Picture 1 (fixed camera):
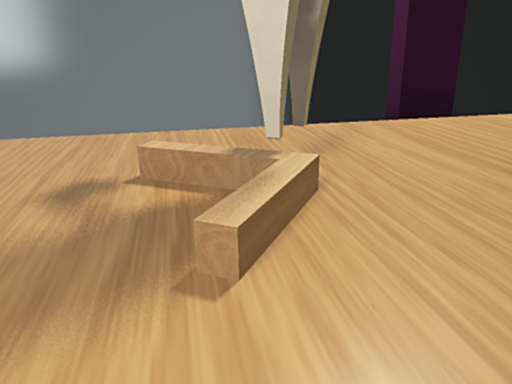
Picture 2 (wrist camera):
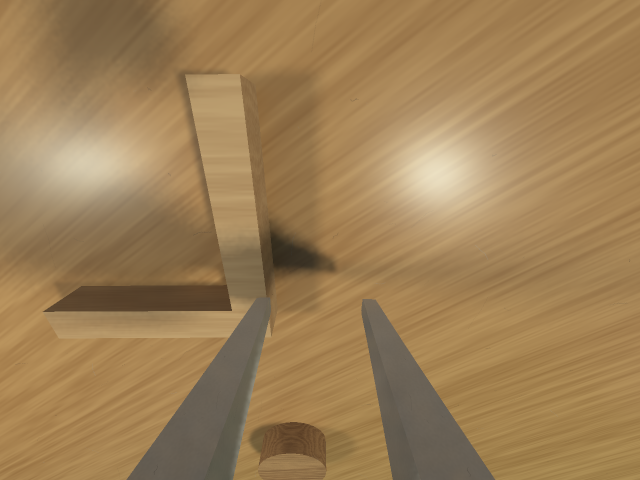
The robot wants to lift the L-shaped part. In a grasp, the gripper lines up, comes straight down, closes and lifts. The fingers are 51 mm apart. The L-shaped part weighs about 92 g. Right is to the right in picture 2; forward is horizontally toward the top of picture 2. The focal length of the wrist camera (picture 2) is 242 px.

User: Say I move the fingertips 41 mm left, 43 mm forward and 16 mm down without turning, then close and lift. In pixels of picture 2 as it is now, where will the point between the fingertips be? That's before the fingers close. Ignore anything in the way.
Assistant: [240, 222]

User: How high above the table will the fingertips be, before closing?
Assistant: 19 mm

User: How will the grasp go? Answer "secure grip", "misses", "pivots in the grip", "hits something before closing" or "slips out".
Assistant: secure grip

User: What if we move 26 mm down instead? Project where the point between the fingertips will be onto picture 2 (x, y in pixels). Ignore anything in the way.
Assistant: [316, 278]
